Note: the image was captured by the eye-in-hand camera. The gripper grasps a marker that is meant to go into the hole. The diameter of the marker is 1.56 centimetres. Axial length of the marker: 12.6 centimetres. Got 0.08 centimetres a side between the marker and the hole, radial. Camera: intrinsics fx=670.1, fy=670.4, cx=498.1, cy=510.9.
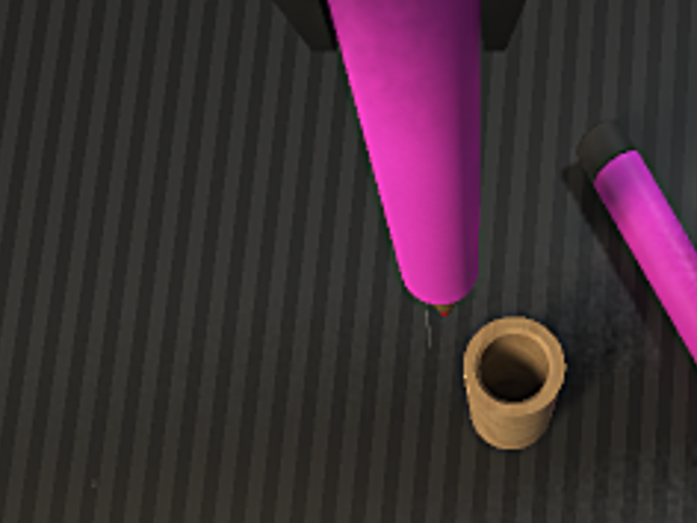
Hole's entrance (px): (514,366)
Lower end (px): (445,313)
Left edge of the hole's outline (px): (478,369)
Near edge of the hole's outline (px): (516,400)
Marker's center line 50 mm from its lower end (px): (431,204)
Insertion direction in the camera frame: [0.00, 0.10, 1.00]
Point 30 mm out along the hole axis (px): (517,319)
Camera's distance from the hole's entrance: 16.8 cm
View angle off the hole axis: 18 deg
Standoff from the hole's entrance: 5 mm
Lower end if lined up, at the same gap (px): (514,359)
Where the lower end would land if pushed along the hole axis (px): (447,321)
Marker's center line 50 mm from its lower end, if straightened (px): (422,194)

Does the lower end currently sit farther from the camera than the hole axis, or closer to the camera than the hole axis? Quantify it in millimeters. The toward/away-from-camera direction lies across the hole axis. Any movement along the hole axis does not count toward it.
Farther, 13 mm

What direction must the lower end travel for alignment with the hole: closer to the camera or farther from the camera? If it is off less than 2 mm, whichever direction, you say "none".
Closer

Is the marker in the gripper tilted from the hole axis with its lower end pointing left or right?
Left

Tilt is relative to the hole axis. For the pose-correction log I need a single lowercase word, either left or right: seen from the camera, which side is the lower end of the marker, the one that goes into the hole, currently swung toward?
left

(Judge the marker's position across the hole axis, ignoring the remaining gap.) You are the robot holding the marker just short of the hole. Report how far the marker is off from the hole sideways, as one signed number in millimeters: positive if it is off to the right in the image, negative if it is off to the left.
-16 mm

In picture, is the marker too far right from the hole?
No

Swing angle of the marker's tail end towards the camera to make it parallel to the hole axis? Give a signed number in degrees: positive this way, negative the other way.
-2

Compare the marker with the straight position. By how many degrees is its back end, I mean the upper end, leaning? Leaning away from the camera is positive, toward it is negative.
-2°
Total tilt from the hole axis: 3 deg
